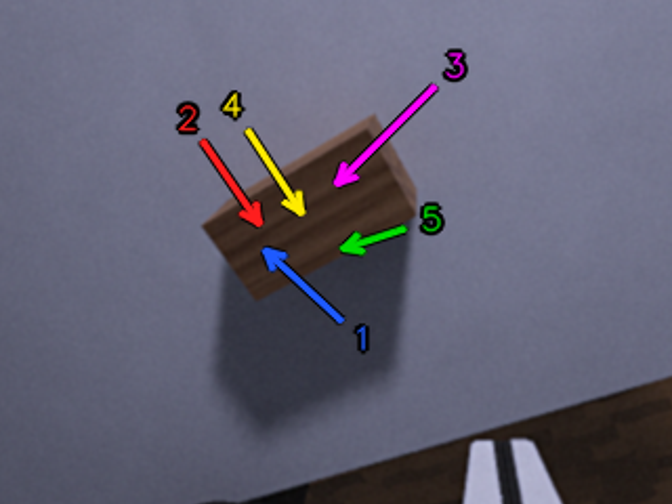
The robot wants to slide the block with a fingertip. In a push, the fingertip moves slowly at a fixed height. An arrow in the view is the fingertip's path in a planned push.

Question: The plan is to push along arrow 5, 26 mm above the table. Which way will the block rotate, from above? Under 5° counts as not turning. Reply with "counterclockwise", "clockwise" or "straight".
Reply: straight
